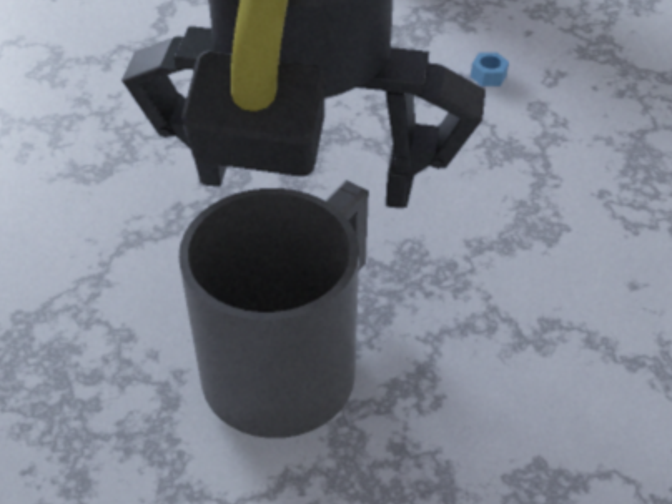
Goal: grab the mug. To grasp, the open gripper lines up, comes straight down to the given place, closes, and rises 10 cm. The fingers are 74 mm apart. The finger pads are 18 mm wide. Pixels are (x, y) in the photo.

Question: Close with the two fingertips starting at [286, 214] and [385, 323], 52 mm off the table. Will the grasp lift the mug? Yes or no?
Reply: Yes
